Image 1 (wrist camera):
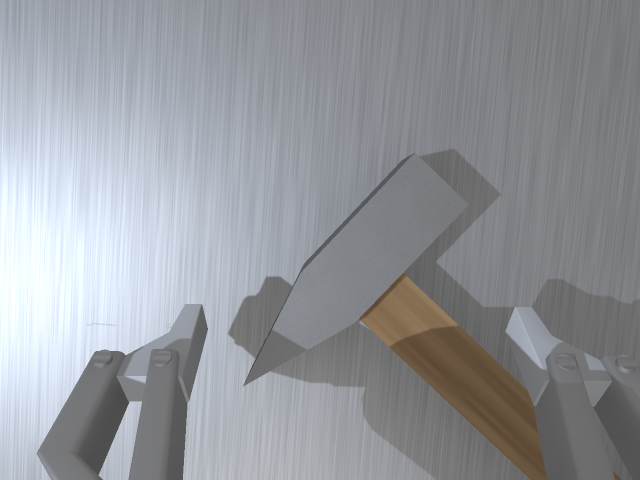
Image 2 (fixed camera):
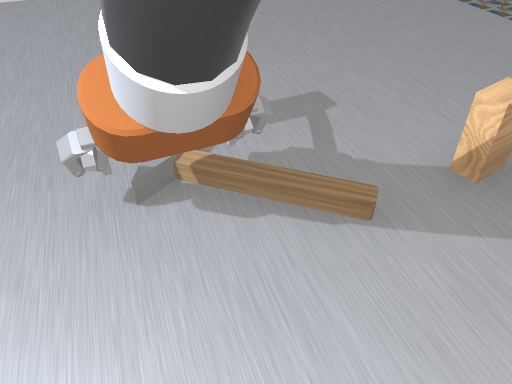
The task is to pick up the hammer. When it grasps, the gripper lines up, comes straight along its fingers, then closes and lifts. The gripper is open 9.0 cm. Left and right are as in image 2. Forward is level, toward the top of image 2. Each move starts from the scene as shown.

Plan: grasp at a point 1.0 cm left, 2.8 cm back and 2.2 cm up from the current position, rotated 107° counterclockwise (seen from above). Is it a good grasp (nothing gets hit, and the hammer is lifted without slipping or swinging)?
No.

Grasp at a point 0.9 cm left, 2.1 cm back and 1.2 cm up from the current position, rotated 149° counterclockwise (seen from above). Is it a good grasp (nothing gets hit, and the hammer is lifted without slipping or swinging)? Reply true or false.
false

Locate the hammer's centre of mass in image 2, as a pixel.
(179, 158)
